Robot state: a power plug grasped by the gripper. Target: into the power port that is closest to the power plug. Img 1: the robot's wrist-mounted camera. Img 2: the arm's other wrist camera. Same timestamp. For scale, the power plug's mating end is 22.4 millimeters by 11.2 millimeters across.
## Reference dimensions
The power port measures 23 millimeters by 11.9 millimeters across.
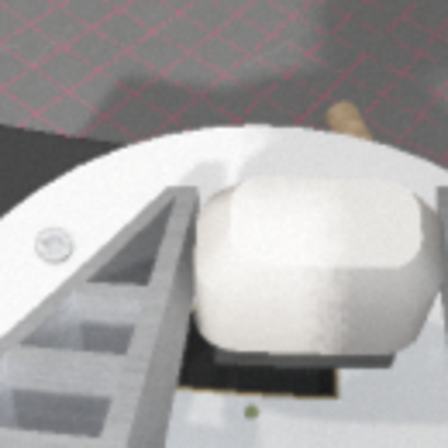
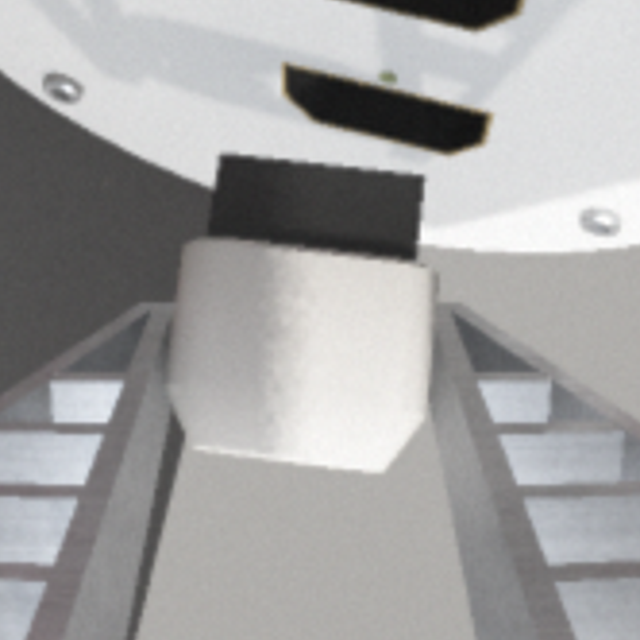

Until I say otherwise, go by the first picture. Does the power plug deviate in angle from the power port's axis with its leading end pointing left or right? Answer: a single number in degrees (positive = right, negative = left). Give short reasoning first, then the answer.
Leading end at (302, 329)
30 mm back along its center line: (324, 227)
If it were straight, that would be at (366, 268)
The difference has a component of 39.5 px left
At about 8.97 px/mm, that's 39.5 / 8.97 = 4.4 mm
Its back end leans asin(4.4 / 30) = 8° that way, so its leading end points right
Answer: 8

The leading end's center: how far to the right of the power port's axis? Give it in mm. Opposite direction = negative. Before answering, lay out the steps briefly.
Leading end at (302, 329), power port at (252, 352)
Gap along the axis ≈ 8.6 mm
Pushed straight in, it lands at (288, 343)
Its miss has a component of 35.6 px right
Scale that way ≈ 7.27 px/mm
Offset = 35.6 / 7.27 = 4.9 mm
Answer: 4.9

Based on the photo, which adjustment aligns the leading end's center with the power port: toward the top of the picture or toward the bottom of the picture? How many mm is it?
Down, 1.8 mm

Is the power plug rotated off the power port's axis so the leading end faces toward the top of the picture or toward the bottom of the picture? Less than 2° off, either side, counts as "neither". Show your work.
Leading end at (302, 329)
30 mm back along its center line: (324, 227)
If it were straight, that would be at (366, 268)
The difference has a component of 39.8 px toward the top of the picture
At about 8.34 px/mm, that's 39.8 / 8.34 = 4.8 mm
Its back end leans asin(4.8 / 30) = 9° that way, so its leading end points toward the bottom of the picture
Answer: Down
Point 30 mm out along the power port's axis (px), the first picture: (303, 299)
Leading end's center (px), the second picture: (322, 176)
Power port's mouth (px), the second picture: (384, 114)
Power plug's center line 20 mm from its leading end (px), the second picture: (300, 354)
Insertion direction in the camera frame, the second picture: [0.27, -0.88, 0.39]
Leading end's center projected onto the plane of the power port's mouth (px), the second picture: (341, 111)

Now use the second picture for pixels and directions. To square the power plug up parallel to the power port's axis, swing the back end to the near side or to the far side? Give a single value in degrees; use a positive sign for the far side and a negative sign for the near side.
-9
